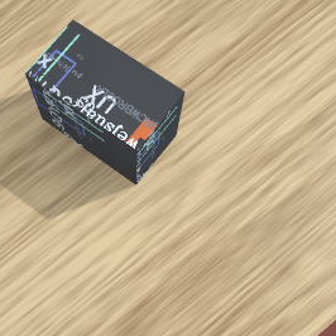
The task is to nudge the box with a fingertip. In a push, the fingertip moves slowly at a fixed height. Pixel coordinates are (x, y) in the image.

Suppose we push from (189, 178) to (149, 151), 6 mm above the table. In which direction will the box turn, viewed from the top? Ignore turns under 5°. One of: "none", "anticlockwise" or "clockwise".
none

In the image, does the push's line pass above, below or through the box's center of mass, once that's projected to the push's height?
Through it

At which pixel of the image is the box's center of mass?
(106, 106)

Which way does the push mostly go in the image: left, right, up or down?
left
